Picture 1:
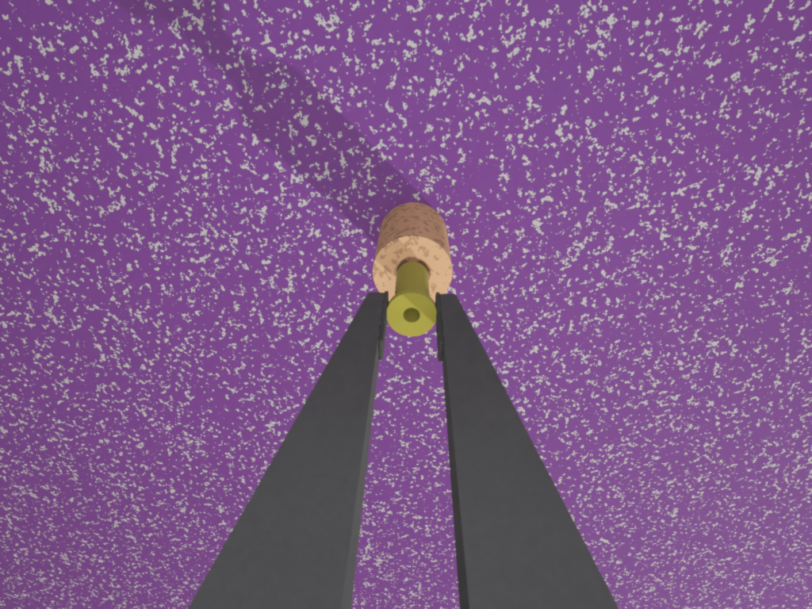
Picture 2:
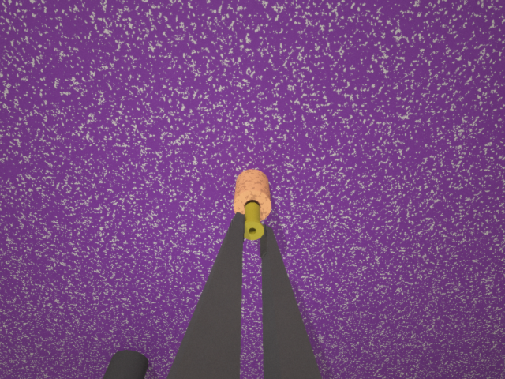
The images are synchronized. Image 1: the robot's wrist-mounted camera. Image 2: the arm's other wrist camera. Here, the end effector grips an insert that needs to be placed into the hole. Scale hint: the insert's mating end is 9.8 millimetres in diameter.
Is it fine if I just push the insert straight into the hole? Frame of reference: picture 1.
Yes. It's lined up and straight, so guide it straight in.
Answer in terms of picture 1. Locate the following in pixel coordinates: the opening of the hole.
(412,273)
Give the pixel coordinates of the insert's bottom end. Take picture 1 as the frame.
(412,276)
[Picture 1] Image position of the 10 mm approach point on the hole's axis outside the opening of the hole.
(412,288)
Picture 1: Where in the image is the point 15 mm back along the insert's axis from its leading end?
(411,300)
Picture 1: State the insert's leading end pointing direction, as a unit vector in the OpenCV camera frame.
[0.02, -0.48, 0.88]
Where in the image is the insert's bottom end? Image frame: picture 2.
(252,208)
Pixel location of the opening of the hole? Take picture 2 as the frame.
(252,207)
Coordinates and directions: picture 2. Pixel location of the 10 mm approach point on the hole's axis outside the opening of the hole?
(252,215)
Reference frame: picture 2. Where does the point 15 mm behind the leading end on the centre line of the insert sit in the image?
(252,222)
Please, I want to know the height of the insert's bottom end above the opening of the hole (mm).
2
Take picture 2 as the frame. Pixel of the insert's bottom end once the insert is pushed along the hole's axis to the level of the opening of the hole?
(252,207)
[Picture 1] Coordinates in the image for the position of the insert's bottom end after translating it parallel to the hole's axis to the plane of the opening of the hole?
(412,273)
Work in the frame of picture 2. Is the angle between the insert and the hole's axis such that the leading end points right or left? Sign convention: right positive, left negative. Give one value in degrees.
0
